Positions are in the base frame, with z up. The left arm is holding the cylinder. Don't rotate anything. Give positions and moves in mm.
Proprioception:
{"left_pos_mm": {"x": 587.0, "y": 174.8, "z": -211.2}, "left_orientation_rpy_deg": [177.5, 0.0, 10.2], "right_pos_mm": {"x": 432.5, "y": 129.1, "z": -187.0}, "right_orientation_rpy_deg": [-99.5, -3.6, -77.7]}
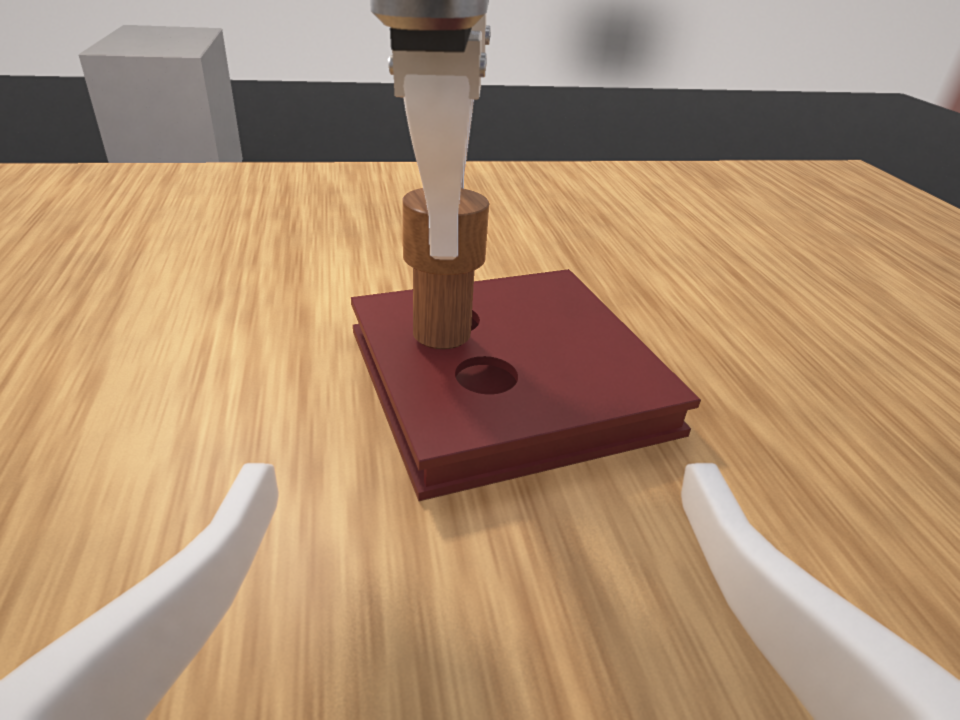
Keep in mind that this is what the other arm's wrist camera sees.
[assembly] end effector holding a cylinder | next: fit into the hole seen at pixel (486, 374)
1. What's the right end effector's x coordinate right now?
432.5

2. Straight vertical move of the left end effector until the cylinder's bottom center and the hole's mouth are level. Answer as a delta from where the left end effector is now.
{"x": 0.0, "y": 0.0, "z": -2.3}

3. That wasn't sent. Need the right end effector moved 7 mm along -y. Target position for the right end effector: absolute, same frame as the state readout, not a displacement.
{"x": 432.5, "y": 122.1, "z": -187.0}
